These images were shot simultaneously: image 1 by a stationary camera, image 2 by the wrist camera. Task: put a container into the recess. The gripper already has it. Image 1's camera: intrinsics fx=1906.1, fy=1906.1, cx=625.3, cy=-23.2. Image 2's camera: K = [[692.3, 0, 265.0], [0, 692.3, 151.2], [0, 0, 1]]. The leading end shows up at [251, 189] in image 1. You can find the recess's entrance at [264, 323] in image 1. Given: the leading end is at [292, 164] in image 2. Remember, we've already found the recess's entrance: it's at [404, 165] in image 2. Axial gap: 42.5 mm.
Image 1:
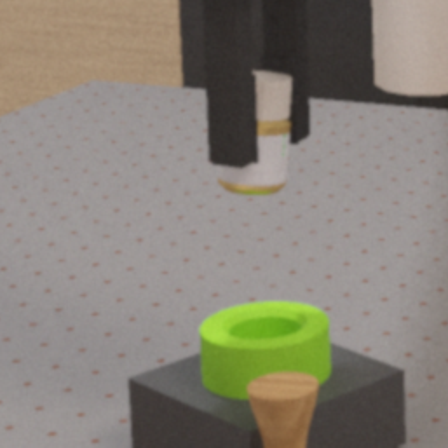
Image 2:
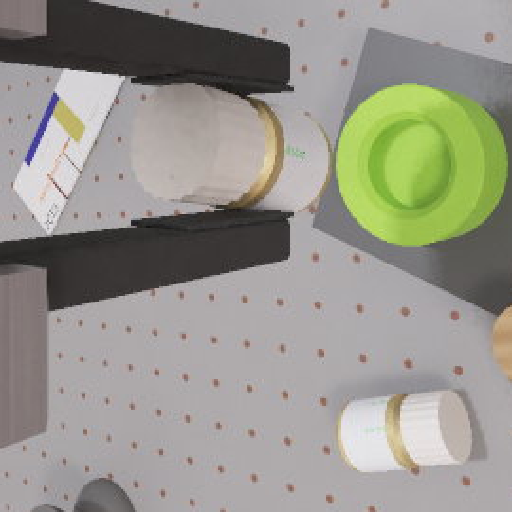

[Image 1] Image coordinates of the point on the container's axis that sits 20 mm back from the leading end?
[256, 125]
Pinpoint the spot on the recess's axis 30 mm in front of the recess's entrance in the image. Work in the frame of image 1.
[261, 230]
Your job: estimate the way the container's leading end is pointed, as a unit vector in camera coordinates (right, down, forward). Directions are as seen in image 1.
[-0.09, 0.99, 0.09]
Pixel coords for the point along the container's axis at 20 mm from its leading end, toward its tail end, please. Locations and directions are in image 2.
[231, 151]
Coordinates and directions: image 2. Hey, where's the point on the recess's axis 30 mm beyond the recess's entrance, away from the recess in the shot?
[340, 167]
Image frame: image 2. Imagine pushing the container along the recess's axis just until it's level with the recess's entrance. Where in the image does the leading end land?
[391, 161]
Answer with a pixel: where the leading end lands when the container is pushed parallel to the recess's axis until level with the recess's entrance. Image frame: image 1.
[256, 321]
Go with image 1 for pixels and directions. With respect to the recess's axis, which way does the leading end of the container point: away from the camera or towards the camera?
towards
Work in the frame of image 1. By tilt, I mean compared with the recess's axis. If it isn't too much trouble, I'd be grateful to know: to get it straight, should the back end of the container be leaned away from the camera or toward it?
Toward
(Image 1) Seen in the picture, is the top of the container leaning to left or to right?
right
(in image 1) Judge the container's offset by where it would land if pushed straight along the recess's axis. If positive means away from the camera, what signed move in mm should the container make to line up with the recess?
-2.6 mm
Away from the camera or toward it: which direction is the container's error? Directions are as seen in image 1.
Away from the camera.
